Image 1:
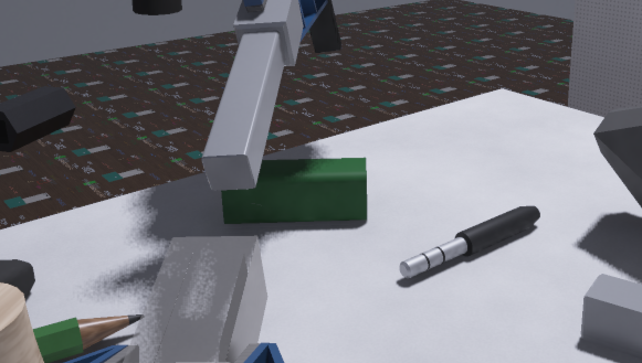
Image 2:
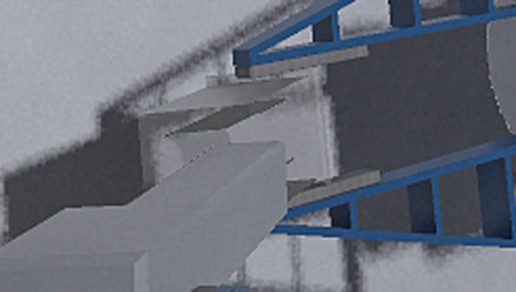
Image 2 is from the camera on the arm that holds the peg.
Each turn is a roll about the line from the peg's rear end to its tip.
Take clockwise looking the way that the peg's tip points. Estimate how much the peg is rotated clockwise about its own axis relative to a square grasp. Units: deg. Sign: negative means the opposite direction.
-4
